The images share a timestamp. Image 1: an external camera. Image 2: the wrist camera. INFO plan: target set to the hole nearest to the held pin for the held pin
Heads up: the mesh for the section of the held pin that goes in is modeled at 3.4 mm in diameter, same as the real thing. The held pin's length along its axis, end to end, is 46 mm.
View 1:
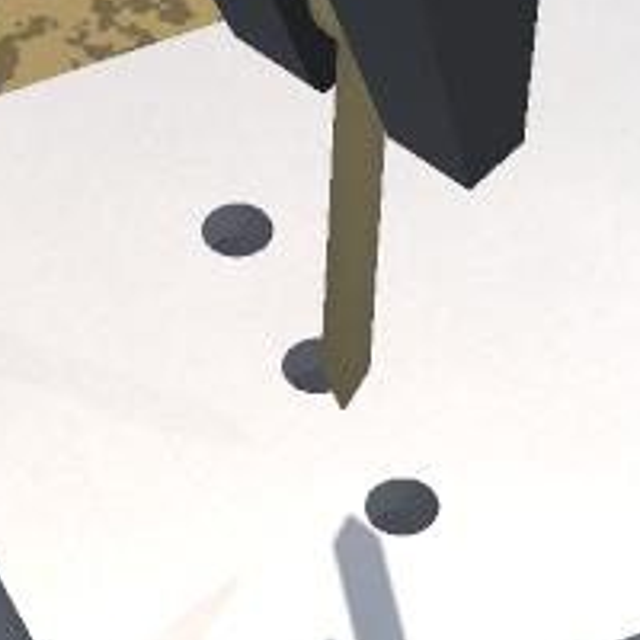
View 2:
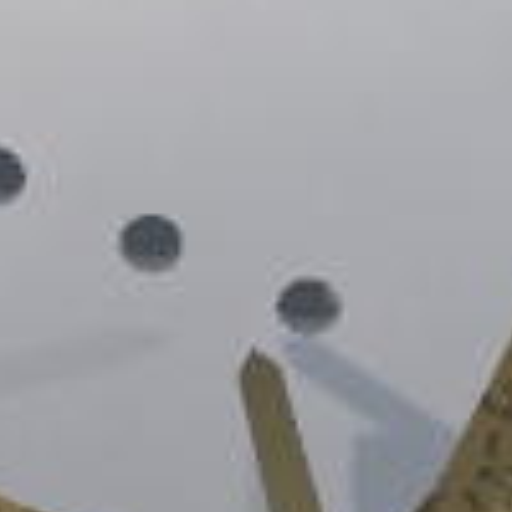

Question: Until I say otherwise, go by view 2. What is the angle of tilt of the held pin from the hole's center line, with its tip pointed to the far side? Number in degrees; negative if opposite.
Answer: -2.3
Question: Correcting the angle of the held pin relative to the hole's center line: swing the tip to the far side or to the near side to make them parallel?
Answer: far side
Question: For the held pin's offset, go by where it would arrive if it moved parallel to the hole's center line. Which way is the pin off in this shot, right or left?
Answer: It's off to the left.
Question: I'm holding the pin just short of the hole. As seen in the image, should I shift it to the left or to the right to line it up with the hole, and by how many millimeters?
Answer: To the right, 4.6 mm
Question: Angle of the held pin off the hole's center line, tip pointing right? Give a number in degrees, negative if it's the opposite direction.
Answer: -5.6
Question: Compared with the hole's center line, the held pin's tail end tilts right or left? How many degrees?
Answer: right, 5.6 degrees
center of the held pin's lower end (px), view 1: (343, 406)
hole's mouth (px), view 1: (402, 506)
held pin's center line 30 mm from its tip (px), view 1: (358, 145)
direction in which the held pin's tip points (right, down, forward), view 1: [-0.08, 0.52, 0.85]
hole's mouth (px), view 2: (308, 307)
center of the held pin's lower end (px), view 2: (253, 351)
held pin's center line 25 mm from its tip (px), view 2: (290, 492)
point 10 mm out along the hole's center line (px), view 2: (312, 349)
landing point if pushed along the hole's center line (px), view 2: (253, 316)
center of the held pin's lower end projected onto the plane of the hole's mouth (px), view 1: (345, 480)
